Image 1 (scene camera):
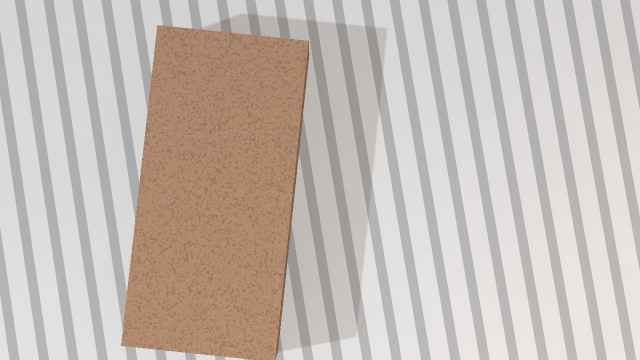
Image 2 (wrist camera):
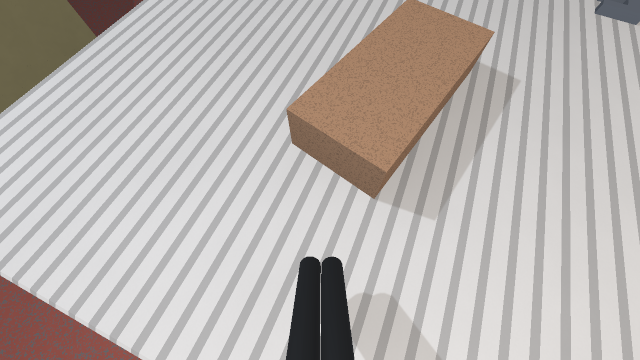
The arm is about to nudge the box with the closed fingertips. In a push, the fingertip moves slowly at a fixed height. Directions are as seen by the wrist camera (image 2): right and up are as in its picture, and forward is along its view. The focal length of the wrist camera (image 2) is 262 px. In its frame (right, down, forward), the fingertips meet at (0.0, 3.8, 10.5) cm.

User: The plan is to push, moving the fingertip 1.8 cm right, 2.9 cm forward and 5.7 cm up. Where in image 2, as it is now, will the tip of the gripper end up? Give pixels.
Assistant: (356, 142)

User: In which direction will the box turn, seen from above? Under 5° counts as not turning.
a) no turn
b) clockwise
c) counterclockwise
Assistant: a

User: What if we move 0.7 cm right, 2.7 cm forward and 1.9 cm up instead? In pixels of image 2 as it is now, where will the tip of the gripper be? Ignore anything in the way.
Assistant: (333, 218)
